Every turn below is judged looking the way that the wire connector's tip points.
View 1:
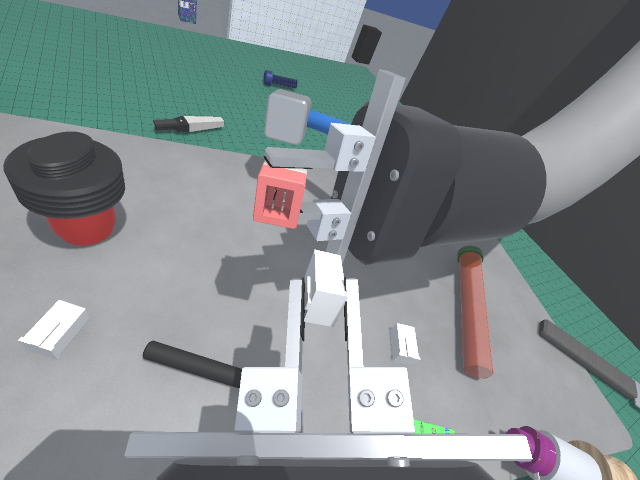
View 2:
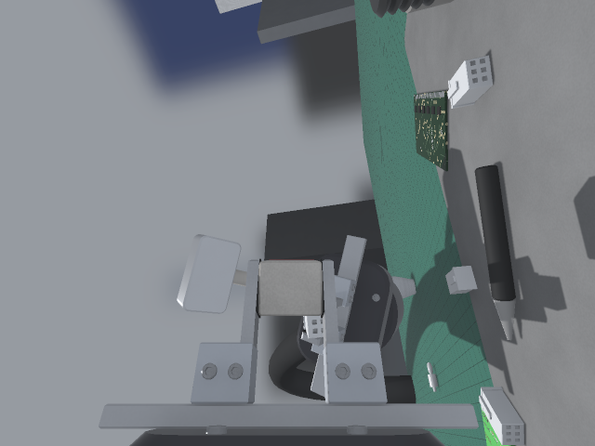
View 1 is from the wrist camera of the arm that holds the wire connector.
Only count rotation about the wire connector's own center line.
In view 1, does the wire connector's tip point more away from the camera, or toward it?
away
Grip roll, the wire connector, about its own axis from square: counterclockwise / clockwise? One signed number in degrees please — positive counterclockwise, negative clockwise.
-19
